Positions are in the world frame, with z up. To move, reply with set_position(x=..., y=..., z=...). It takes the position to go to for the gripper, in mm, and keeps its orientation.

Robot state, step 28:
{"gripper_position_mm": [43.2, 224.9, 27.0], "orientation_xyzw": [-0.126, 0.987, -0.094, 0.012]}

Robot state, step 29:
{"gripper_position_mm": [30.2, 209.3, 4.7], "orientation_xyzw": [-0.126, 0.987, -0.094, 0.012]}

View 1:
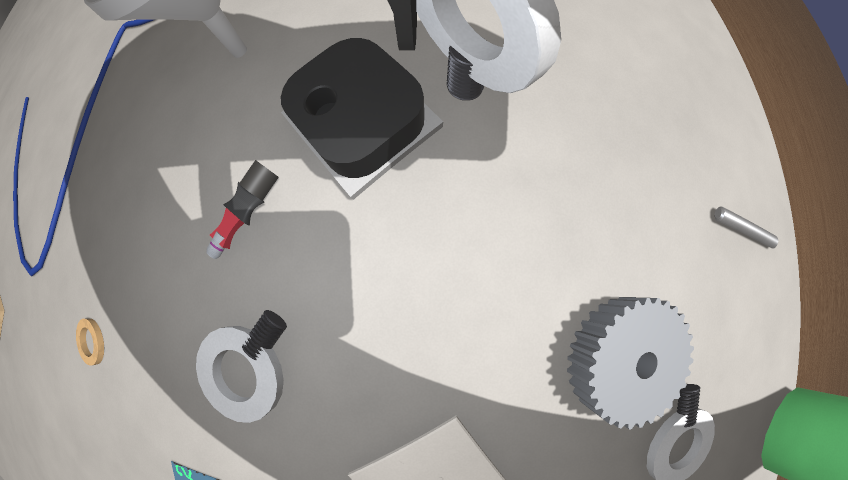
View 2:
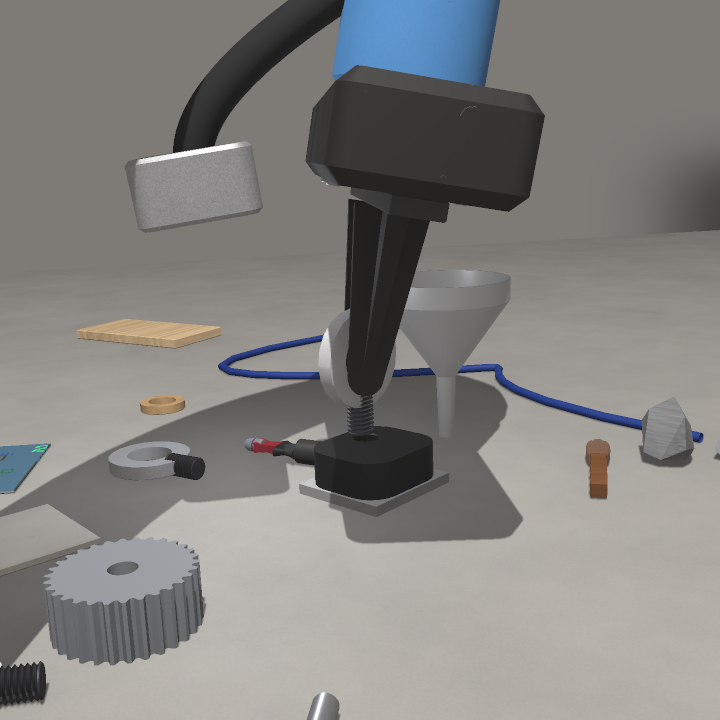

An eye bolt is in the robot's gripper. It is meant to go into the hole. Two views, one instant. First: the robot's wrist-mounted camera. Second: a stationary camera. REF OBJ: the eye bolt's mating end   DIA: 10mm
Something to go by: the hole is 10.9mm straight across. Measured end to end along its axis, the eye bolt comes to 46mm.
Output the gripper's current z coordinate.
4.7 mm

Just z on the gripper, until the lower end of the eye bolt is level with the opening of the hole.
set_position(x=30.2, y=209.3, z=-12.0)

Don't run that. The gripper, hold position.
set_position(x=30.2, y=209.3, z=4.7)
